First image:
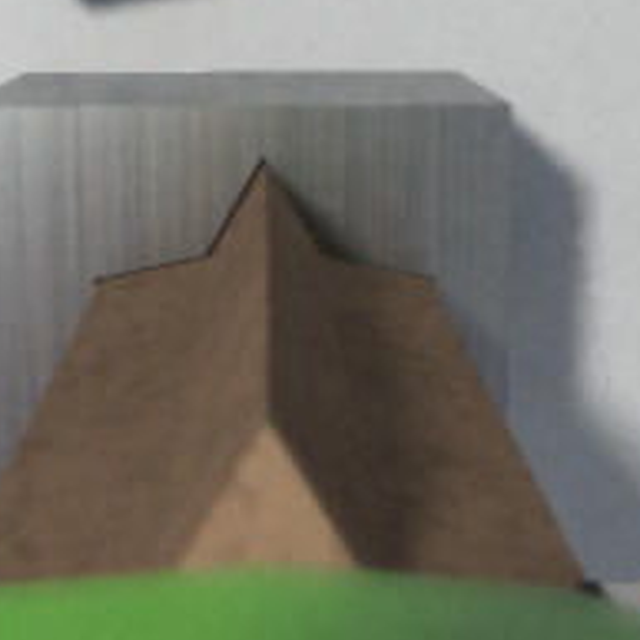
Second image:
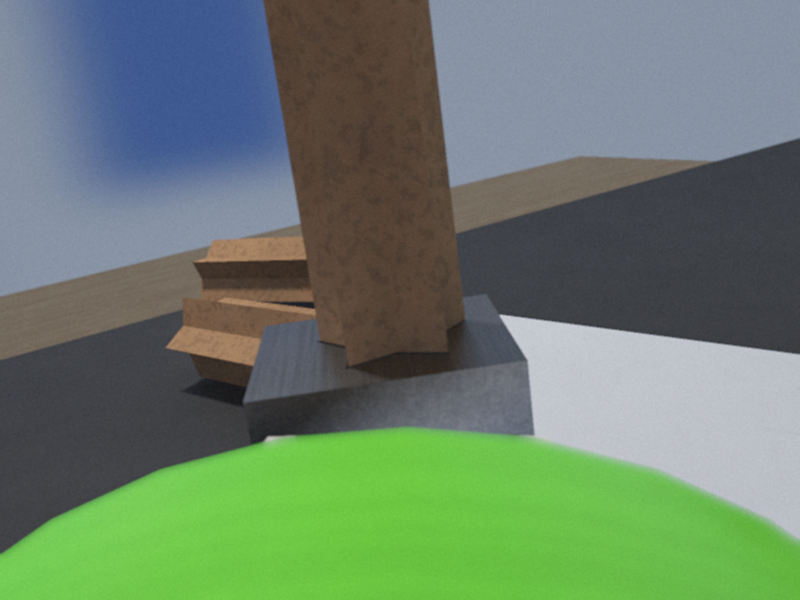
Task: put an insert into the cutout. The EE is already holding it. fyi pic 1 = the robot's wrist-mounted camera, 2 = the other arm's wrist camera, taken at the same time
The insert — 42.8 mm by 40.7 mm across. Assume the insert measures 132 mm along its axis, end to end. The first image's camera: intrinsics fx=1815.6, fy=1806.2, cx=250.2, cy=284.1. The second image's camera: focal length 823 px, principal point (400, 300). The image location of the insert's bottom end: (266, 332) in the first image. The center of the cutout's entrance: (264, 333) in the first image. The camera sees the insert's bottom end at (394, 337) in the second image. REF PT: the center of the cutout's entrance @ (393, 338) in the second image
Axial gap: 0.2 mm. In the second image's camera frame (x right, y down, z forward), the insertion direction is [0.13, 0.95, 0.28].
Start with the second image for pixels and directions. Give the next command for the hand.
It's lined up and straight, so push it straight in.
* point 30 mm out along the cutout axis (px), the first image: (264, 388)
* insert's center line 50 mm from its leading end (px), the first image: (267, 430)
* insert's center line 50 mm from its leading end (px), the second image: (369, 161)
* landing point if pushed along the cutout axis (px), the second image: (394, 338)
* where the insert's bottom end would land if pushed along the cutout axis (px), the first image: (266, 331)
